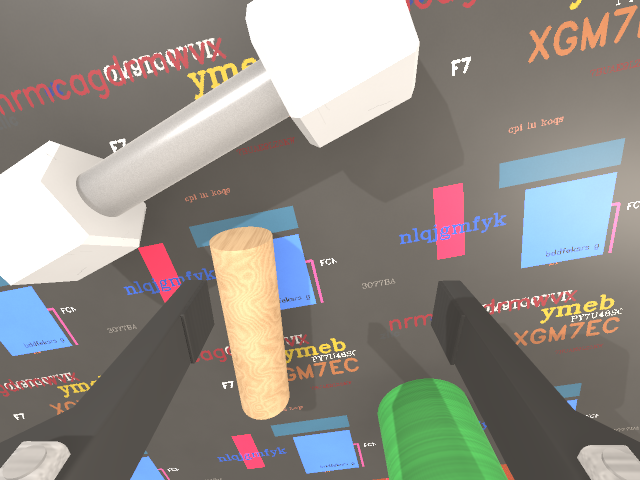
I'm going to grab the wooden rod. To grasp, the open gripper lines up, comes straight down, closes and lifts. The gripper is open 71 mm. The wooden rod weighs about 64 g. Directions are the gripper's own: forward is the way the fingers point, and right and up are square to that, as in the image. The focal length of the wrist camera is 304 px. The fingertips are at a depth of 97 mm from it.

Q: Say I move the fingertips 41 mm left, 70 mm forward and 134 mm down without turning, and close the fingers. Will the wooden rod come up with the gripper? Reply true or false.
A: true
